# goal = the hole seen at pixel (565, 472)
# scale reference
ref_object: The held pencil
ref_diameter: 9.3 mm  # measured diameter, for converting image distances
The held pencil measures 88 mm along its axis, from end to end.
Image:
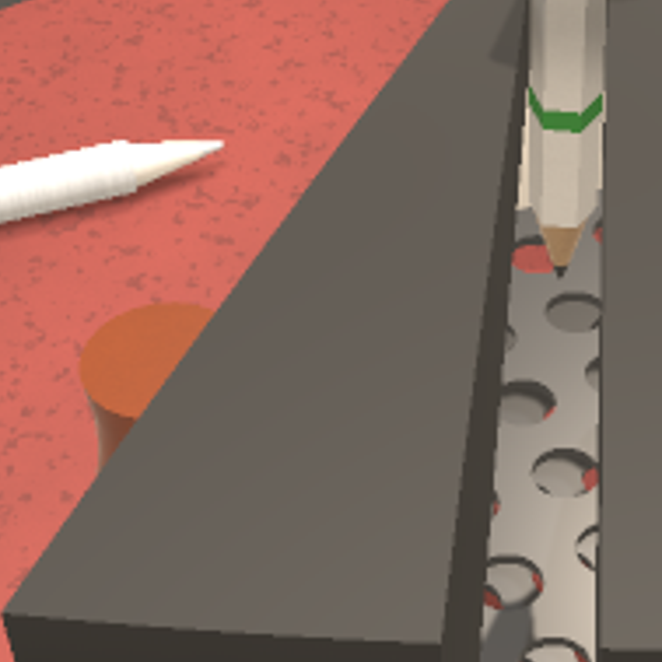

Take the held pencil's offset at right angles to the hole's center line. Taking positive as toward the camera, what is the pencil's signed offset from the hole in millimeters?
-6.9 mm

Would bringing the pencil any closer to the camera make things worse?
No

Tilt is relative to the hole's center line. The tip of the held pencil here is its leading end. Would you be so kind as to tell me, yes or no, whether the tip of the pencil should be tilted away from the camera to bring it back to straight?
No

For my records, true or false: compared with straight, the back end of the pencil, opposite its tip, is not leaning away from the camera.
True

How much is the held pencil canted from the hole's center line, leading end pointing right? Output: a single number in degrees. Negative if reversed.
0
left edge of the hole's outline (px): (531, 471)
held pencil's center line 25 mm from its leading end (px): (563, 163)
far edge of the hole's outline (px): (565, 447)
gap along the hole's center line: 33.6 mm
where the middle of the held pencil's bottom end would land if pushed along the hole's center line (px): (557, 439)
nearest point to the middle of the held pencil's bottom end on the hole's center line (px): (568, 308)
